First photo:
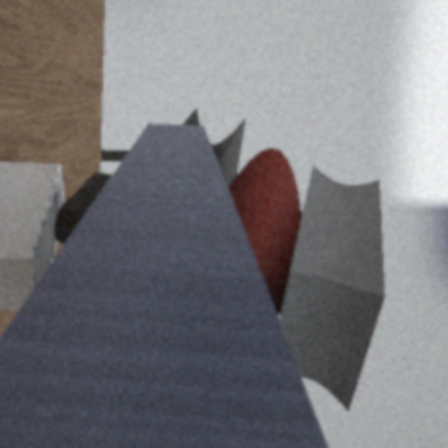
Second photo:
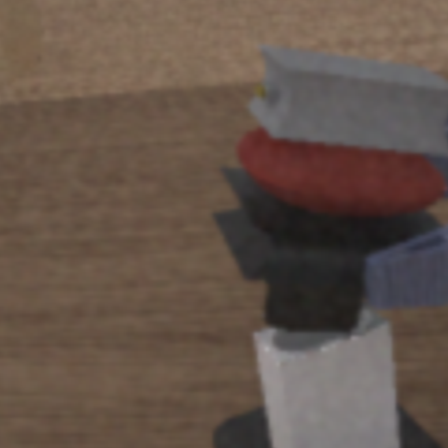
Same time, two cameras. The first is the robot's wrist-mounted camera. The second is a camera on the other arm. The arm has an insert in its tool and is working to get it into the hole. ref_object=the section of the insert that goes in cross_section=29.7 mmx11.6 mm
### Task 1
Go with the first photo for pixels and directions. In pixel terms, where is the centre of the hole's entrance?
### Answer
x=51, y=232
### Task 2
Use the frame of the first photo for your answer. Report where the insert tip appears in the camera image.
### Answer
x=78, y=204
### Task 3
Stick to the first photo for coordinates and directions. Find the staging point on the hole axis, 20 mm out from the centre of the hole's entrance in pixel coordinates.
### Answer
x=123, y=235
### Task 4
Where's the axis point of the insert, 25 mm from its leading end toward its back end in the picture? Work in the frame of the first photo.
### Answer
x=162, y=227
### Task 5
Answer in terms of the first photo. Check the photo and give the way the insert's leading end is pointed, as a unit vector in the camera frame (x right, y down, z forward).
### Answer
[-0.94, -0.21, 0.26]
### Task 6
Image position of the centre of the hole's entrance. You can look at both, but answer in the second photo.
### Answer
x=321, y=328
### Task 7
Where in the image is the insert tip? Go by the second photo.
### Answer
x=310, y=323
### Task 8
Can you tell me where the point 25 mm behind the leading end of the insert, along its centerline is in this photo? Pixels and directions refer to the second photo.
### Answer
x=325, y=246
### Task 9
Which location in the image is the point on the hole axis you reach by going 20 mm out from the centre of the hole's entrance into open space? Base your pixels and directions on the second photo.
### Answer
x=315, y=272
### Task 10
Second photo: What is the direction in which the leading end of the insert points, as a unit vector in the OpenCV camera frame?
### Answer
[-0.20, 0.94, 0.28]
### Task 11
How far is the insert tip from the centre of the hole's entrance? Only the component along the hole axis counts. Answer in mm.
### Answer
7 mm
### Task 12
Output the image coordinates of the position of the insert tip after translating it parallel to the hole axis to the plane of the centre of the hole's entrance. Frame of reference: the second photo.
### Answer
x=312, y=343
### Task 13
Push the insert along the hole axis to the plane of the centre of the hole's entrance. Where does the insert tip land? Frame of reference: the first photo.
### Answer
x=53, y=203
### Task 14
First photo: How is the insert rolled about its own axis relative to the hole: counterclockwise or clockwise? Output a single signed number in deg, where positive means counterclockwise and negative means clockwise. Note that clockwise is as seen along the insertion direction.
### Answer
-10
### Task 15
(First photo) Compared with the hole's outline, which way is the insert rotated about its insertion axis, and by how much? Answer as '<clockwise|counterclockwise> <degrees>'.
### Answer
clockwise 10
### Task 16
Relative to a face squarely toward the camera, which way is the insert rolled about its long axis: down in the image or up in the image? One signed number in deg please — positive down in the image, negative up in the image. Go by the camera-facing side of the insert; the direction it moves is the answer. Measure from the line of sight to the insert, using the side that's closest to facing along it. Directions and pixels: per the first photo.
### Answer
35
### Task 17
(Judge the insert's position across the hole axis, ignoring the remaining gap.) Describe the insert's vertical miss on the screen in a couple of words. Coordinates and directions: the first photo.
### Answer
Too far up
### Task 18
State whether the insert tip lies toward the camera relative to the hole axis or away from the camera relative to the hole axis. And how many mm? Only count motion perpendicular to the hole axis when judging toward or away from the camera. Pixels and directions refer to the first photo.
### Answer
away, 1 mm
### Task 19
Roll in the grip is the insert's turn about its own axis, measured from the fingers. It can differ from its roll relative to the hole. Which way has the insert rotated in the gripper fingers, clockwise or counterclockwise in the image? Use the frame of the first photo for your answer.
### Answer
Clockwise
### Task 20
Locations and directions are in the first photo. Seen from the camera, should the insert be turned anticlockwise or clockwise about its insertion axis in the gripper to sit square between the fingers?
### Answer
Anticlockwise
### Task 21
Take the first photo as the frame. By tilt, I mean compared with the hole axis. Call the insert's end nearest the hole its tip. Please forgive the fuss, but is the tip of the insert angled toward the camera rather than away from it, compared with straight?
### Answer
No
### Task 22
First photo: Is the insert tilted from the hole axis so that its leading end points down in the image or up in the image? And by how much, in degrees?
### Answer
up, 12°
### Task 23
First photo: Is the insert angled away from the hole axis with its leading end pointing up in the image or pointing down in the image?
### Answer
up
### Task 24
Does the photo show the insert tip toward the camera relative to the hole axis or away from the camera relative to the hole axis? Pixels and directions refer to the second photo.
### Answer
toward
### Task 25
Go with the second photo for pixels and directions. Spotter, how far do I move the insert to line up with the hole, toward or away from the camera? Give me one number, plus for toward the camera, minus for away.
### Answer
-7 mm
